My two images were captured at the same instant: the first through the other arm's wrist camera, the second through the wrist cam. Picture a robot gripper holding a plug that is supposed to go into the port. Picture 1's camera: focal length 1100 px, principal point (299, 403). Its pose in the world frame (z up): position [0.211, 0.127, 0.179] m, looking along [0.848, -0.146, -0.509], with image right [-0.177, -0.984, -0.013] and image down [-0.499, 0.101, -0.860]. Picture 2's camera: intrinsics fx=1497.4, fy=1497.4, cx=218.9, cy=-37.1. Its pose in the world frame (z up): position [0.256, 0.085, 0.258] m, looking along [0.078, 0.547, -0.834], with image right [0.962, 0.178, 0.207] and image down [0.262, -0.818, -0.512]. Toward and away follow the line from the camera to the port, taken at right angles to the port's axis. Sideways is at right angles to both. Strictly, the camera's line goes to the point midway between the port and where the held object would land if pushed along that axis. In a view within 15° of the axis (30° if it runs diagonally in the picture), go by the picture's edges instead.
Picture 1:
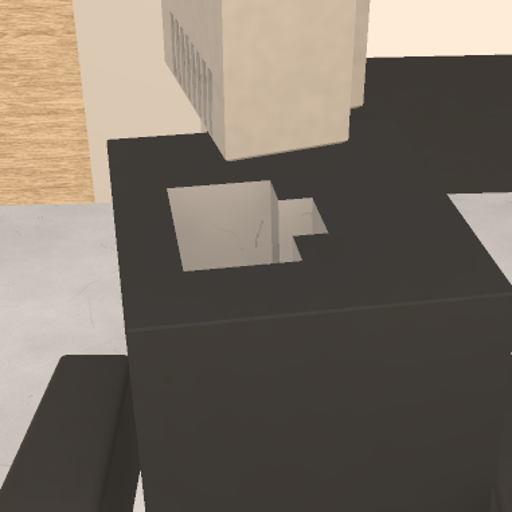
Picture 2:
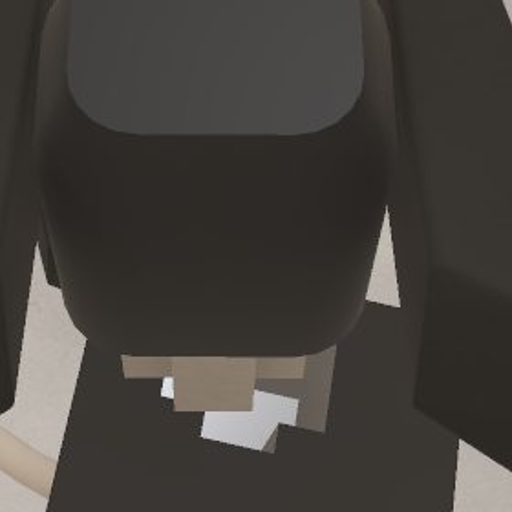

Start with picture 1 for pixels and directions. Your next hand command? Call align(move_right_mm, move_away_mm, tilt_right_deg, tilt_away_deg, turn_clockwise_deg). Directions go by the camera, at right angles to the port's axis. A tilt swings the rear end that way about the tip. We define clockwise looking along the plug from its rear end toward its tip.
align(-1.5, 3.6, -1, 8, 10)
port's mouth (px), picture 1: (230, 222)
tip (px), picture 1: (251, 103)
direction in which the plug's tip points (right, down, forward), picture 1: [-0.02, 0.74, 0.67]
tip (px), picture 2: (214, 330)
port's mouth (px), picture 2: (250, 367)
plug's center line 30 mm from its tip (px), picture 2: (215, 117)
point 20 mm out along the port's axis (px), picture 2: (303, 265)
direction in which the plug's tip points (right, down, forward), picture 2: [-0.01, 0.56, 0.83]
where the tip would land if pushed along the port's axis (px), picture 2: (196, 370)
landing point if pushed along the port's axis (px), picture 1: (256, 247)

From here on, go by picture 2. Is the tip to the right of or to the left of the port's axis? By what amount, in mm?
left, 3 mm

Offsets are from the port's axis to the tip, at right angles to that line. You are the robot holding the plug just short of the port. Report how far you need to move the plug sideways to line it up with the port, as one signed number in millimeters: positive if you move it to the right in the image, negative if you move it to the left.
+3 mm
